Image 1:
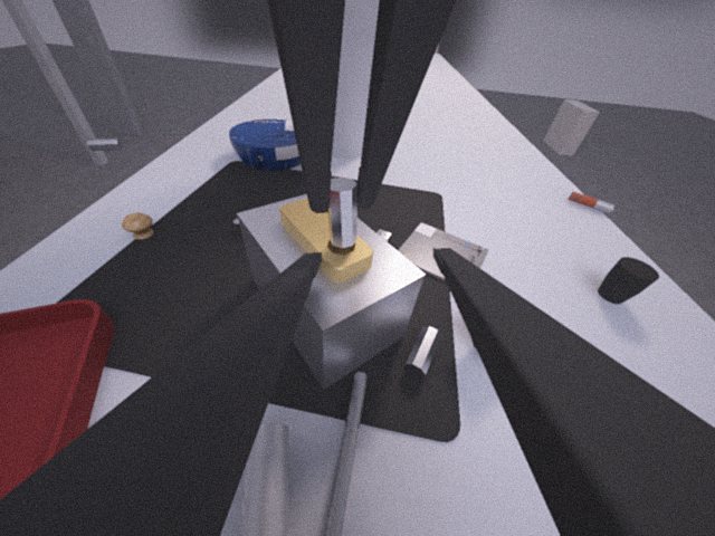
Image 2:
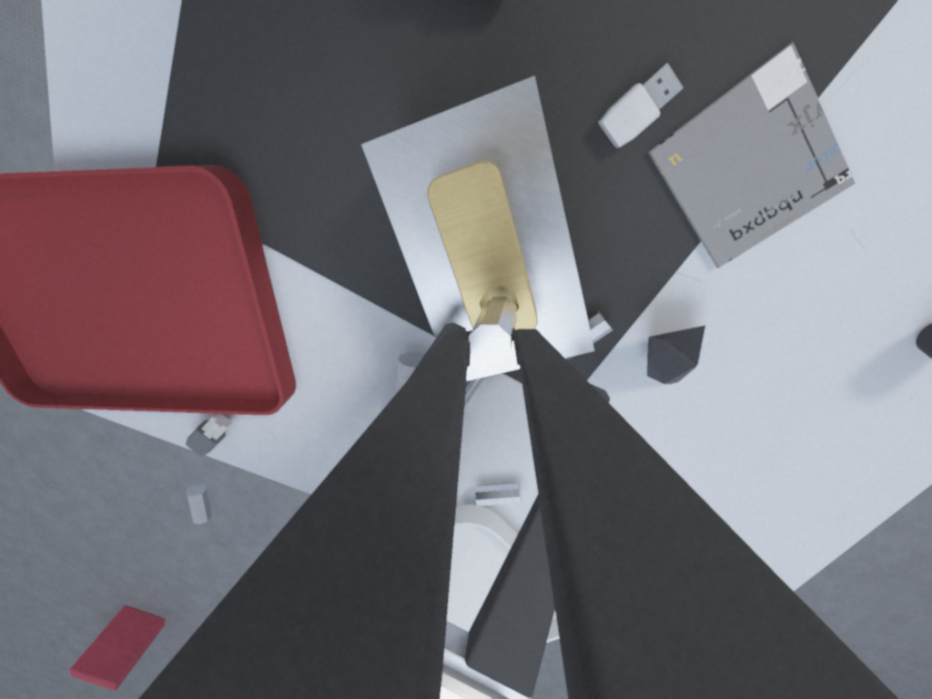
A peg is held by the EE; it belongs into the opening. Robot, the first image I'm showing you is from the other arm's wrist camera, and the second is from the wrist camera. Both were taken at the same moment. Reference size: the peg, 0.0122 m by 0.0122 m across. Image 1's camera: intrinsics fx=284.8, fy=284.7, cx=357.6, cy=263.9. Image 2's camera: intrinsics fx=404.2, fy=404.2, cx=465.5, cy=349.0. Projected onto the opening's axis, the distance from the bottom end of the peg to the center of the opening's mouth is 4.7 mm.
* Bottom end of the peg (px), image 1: x=343, y=239
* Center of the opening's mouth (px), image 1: x=341, y=245
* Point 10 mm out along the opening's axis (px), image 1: x=342, y=229
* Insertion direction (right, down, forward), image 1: [-0.08, 0.72, 0.69]
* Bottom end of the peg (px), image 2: x=499, y=313
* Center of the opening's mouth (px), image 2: x=499, y=305
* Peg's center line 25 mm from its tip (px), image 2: x=491, y=339
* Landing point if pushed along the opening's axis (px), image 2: x=500, y=308
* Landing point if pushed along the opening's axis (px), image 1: x=342, y=246
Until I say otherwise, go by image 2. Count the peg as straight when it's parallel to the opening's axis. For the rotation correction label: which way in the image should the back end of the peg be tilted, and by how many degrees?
Right, 4.2°
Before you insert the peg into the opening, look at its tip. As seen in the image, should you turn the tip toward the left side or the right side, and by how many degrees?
The left side, 4.2 degrees
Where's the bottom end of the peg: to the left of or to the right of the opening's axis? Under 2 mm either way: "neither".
neither
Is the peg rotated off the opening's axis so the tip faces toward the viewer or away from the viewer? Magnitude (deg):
Away, 1.5°
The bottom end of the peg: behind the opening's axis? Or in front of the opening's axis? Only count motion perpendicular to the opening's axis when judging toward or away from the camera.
Behind
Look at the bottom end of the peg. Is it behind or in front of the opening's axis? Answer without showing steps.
Behind
